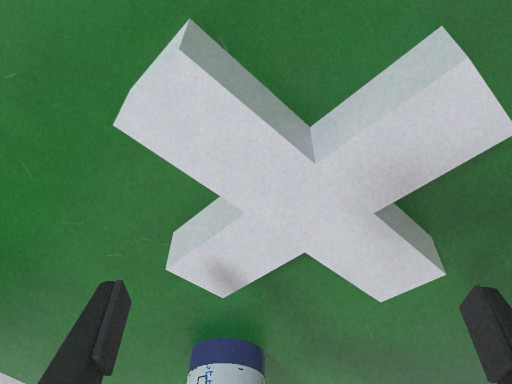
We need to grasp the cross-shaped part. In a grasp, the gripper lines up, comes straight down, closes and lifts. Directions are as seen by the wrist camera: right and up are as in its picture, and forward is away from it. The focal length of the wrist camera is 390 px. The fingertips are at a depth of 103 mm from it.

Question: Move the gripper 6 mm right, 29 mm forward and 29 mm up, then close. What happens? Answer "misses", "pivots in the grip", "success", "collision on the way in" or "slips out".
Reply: success
